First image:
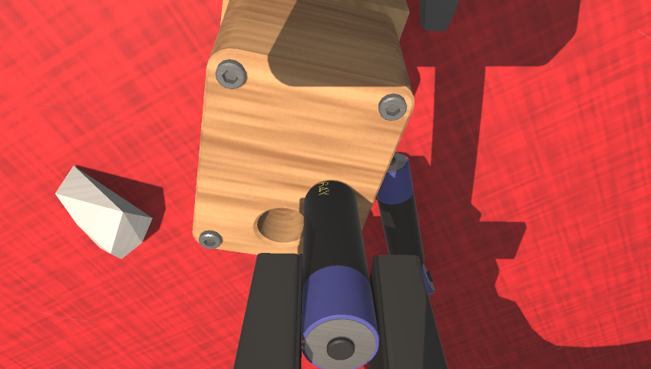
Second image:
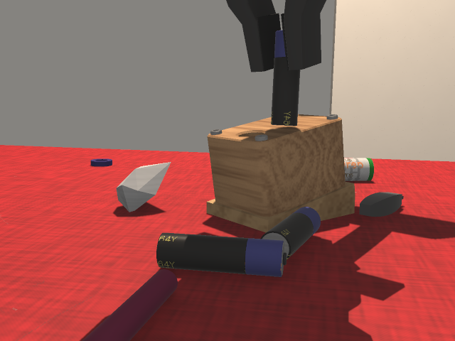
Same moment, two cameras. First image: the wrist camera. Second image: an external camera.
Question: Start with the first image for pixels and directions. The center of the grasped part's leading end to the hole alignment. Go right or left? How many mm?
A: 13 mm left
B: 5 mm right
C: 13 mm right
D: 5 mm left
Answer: A
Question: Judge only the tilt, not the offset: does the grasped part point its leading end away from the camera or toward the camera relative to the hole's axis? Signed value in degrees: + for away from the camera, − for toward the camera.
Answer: 13
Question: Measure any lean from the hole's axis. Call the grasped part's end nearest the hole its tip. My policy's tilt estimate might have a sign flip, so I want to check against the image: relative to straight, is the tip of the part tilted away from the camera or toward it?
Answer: The tip is tilted away from the camera.
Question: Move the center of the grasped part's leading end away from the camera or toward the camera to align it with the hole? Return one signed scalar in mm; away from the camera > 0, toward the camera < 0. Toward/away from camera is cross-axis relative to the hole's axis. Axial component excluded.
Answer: 13
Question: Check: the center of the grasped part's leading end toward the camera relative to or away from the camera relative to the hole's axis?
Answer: Toward
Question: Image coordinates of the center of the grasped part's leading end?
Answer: x=330, y=203
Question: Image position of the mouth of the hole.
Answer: x=282, y=228
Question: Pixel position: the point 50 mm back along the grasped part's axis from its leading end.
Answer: x=340, y=346
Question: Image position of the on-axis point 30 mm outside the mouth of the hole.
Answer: x=275, y=319
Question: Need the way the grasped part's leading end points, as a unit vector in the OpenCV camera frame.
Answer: [-0.03, -0.48, 0.88]
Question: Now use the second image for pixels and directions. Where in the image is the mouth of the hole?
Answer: x=251, y=133
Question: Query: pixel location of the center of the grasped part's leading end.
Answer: x=283, y=125
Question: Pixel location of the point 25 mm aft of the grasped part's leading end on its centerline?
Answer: x=286, y=79
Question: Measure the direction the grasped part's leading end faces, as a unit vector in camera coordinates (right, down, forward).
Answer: [-0.04, 0.99, 0.09]
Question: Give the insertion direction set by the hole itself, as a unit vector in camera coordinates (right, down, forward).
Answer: [0.11, 0.96, 0.26]
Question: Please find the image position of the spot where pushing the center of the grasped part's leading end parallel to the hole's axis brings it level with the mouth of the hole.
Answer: x=284, y=129
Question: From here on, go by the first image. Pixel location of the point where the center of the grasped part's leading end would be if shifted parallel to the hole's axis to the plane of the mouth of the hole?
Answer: x=330, y=198
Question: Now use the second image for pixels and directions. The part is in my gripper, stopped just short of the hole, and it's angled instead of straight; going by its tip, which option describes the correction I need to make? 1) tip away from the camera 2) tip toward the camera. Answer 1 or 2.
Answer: 1
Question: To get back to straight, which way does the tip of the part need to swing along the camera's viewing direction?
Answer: Away from the camera
